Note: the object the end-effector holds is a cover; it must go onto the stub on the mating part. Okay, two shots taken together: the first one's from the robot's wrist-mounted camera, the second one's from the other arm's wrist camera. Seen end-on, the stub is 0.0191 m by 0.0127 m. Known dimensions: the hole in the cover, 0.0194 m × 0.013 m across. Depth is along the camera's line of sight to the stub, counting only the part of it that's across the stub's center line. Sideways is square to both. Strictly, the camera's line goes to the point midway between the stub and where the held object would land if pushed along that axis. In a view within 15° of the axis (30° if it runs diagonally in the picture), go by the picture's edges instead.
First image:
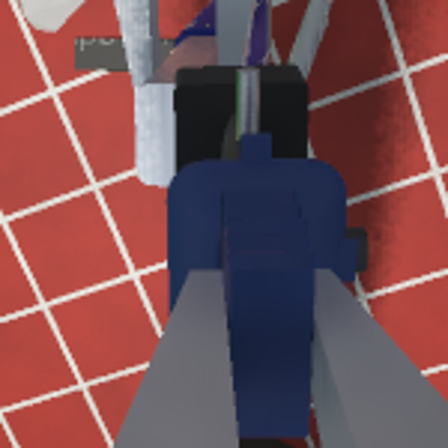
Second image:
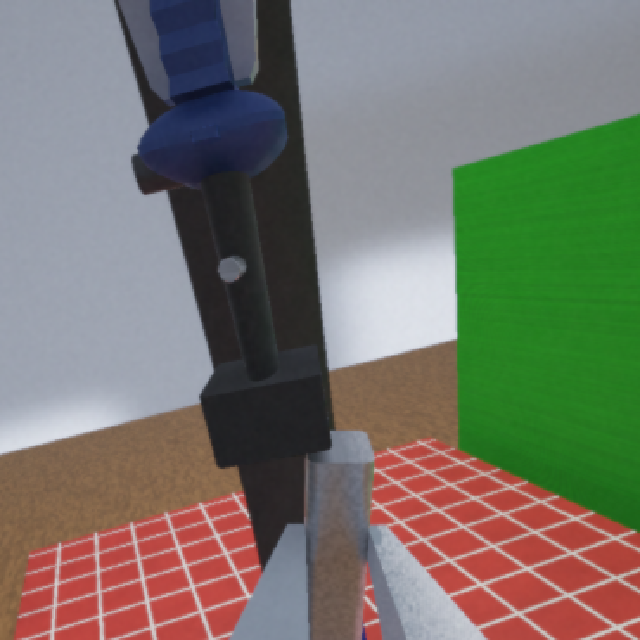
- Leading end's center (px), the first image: [236, 143]
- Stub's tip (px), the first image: [169, 136]
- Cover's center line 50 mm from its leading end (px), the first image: [255, 257]
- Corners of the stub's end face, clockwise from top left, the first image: [133, 83], [204, 84], [205, 188], [137, 184]
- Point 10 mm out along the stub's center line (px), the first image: [158, 153]
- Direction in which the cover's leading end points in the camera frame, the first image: [0.09, -0.38, 0.92]
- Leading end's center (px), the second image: [276, 435]
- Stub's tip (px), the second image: [338, 445]
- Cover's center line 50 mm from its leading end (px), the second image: [217, 139]
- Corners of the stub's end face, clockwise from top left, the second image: [305, 430], [365, 430], [376, 463], [306, 462]
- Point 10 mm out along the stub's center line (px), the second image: [340, 395]
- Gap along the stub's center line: 2.1 mm
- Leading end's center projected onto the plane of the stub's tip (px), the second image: [276, 445]
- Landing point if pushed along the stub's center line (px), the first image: [238, 139]
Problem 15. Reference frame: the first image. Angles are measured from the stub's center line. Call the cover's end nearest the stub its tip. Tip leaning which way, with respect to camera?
Away from the camera.
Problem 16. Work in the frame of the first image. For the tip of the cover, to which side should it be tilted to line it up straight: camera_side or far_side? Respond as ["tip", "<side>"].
["tip", "camera_side"]
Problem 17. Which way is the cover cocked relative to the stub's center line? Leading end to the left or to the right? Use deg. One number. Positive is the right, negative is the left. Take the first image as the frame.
-8.9
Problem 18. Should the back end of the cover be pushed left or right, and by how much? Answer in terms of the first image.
Left, 8.9°
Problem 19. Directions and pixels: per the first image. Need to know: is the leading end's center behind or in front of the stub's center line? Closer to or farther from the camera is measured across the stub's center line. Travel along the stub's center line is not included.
In front
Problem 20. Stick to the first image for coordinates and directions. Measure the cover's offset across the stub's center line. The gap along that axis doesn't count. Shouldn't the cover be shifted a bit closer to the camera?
No
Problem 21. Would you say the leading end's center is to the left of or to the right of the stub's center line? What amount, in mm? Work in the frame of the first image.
Right, 10.9 mm
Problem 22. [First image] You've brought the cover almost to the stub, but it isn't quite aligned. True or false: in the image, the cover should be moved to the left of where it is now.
True
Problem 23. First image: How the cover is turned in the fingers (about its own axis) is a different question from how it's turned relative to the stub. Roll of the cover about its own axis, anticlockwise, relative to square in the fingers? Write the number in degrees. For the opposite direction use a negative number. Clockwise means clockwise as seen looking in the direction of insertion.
0.0
